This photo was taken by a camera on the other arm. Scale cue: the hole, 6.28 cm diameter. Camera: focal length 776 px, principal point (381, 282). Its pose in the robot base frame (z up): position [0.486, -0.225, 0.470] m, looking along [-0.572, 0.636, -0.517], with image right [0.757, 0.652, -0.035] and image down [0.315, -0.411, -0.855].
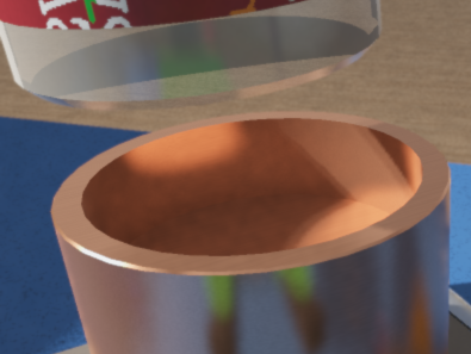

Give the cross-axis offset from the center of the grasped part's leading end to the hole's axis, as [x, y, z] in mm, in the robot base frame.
[4.8, 3.8, 0.0]
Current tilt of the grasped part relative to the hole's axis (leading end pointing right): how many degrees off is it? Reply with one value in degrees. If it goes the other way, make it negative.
2
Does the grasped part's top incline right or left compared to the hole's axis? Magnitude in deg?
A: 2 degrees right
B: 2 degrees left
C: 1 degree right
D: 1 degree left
B
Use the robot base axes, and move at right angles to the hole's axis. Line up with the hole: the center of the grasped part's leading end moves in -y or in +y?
+y
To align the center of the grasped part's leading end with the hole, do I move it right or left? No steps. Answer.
Right
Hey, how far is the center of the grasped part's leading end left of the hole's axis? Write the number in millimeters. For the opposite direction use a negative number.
5.9
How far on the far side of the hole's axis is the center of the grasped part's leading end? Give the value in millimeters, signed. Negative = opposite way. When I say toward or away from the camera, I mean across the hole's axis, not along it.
1.6
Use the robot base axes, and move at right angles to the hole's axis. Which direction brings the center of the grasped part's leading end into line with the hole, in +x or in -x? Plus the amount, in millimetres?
+x, 4.8 mm
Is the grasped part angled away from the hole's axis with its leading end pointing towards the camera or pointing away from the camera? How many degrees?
Towards, 1 degree
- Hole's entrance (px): (255, 174)
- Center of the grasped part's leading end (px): (205, 55)
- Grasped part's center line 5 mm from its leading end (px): (199, 25)
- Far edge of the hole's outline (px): (245, 120)
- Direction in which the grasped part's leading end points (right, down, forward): [0.08, 0.85, 0.51]
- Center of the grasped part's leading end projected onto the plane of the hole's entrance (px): (223, 174)
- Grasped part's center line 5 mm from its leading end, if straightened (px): (201, 25)
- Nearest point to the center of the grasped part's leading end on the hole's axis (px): (240, 54)
